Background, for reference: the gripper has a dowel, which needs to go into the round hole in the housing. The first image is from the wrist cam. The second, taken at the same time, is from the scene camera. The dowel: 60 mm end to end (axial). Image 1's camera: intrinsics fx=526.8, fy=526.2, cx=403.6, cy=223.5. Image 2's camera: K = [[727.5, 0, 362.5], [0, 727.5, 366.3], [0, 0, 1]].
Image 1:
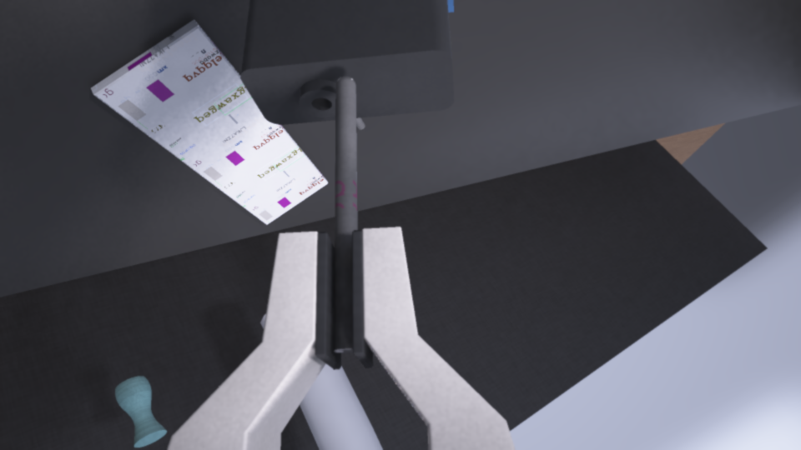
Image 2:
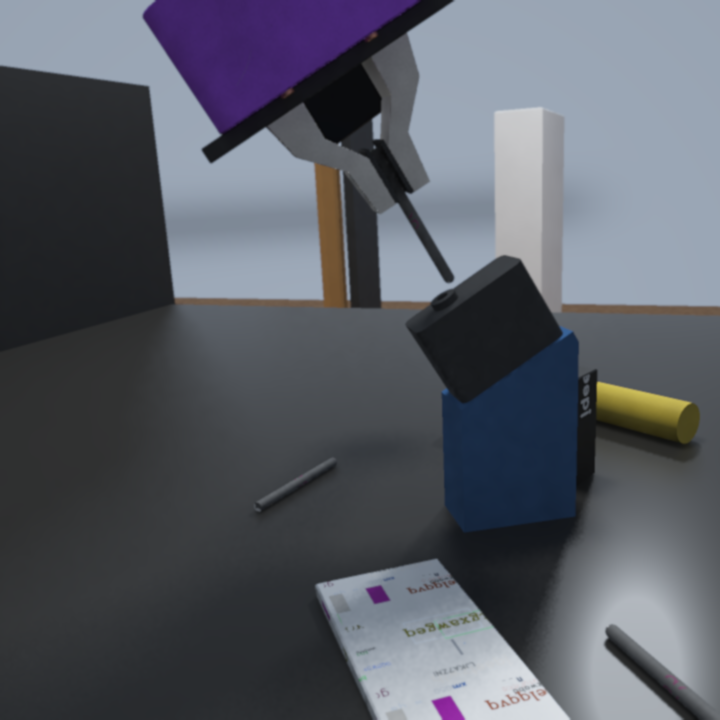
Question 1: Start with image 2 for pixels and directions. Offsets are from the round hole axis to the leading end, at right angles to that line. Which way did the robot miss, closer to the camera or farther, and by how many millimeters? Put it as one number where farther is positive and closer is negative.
+10 mm

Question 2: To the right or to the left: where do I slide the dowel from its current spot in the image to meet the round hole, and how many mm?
To the left, 6 mm
